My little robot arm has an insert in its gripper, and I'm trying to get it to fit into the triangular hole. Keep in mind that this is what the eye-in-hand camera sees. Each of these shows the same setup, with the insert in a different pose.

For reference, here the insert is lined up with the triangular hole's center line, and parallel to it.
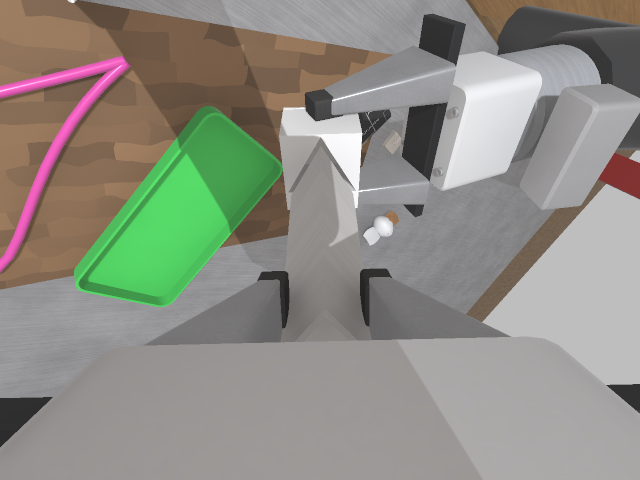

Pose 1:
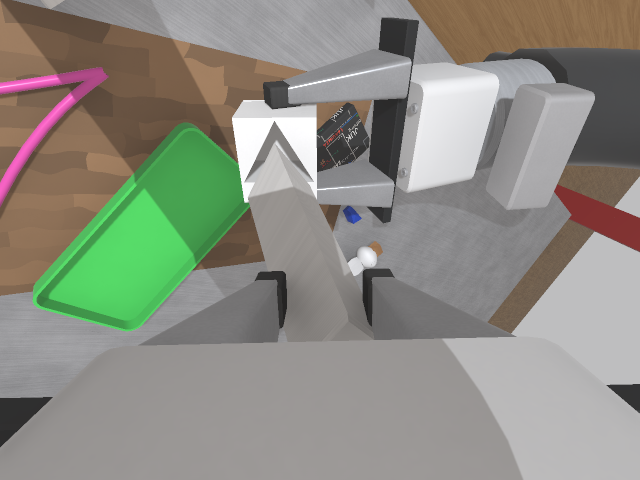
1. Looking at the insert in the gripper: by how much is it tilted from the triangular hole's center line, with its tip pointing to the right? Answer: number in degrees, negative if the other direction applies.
-20

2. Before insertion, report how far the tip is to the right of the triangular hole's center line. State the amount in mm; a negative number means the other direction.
0.8

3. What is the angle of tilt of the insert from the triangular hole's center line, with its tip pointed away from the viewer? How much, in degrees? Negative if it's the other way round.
-6

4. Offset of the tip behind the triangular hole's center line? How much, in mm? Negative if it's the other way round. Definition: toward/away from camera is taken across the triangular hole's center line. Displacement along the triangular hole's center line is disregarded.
3.1

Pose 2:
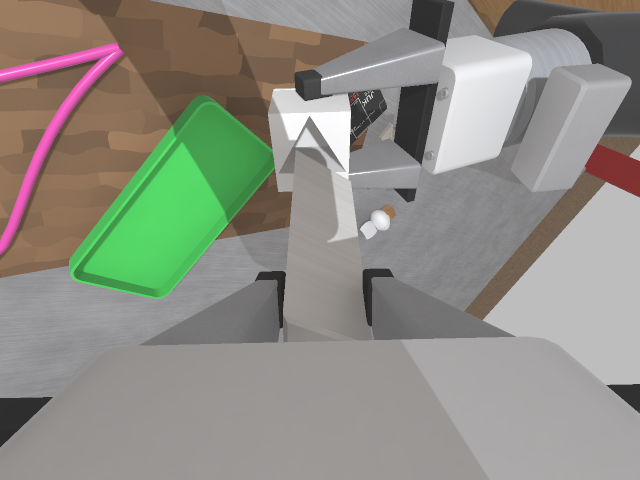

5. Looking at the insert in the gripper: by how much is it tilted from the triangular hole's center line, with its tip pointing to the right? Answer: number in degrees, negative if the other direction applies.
0

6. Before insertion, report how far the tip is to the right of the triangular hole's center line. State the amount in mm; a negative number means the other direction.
1.3

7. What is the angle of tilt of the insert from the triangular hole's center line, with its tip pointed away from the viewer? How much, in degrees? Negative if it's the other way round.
0

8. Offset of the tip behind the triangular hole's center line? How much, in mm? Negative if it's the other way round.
6.7

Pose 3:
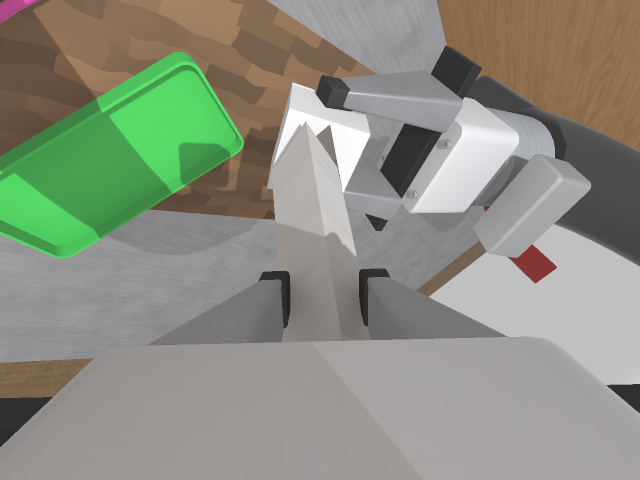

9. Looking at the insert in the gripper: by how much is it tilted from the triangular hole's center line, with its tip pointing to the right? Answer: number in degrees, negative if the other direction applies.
-7

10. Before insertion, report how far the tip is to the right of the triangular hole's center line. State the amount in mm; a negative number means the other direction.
-4.9

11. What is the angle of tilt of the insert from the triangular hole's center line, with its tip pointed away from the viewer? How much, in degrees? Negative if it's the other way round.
-13

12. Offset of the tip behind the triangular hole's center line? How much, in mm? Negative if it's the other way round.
-6.9

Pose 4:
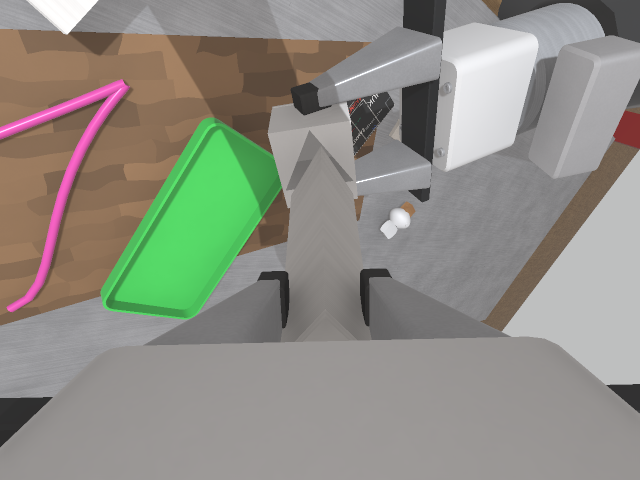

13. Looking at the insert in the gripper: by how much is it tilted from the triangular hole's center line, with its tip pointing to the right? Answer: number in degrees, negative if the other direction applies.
1

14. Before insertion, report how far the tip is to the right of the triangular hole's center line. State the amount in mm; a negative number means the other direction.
2.3

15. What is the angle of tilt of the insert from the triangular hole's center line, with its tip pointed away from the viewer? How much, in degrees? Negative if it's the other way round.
0

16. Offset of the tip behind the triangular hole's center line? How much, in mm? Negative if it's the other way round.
3.4

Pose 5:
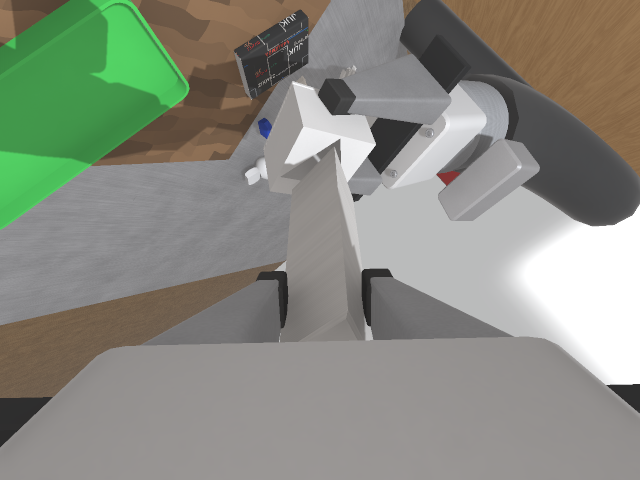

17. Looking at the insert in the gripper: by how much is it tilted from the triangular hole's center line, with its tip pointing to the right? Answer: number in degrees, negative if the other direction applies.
7

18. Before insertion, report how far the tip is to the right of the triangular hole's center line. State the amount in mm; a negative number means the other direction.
1.5

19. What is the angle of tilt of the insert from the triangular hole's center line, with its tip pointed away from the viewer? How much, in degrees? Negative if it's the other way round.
18

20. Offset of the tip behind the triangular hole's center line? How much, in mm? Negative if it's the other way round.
2.7

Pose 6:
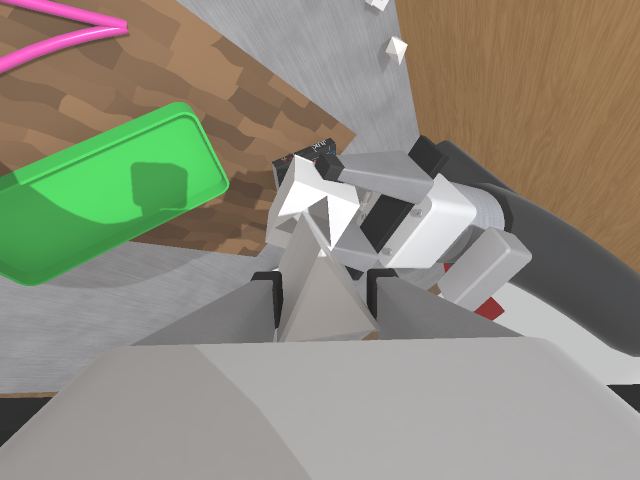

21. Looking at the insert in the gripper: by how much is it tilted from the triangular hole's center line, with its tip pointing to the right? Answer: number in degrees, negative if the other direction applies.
-4

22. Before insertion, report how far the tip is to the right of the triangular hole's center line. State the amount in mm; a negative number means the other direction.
-3.4

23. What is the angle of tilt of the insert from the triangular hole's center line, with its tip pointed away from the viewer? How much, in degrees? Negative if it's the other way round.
27

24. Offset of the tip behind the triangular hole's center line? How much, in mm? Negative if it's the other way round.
6.5

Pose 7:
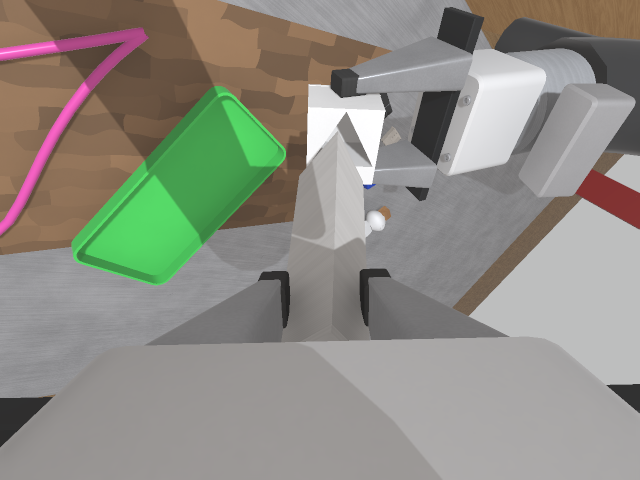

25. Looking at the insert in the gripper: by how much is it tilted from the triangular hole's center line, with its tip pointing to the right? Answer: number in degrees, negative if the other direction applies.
4

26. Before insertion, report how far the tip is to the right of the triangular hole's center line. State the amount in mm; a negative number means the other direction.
-5.0

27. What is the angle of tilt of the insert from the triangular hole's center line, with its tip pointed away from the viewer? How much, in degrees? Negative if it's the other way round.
-7

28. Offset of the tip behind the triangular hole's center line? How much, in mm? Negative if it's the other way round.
-5.6
